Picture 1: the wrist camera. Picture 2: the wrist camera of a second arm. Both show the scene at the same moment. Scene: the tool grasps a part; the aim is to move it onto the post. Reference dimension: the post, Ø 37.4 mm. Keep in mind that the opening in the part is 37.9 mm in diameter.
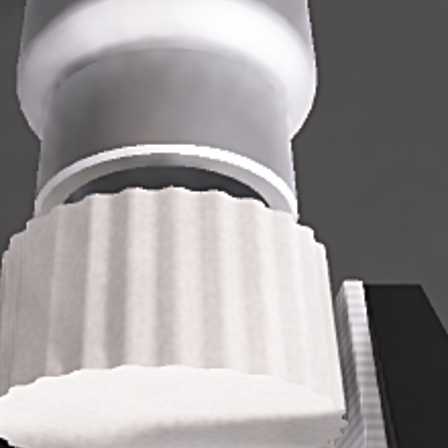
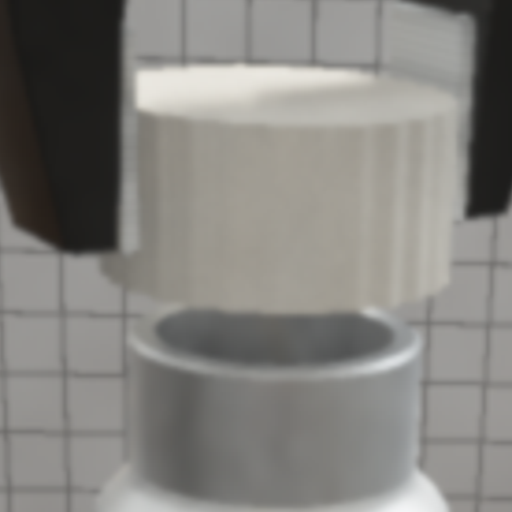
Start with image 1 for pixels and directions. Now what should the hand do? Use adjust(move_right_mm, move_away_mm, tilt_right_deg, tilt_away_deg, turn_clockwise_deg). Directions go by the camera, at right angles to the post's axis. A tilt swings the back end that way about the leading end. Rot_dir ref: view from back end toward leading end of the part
adjust(0.2, 0.0, 0, 0, 0)
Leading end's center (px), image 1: (163, 276)
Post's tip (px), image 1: (164, 228)
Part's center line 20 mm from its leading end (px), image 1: (163, 420)
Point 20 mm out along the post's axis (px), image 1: (164, 361)
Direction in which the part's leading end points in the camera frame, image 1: [0.03, -0.85, 0.52]
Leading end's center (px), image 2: (274, 269)
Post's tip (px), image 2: (275, 331)
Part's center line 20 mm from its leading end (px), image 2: (277, 103)
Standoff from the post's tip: 8 mm
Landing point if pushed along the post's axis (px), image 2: (273, 331)
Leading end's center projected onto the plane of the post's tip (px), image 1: (163, 228)
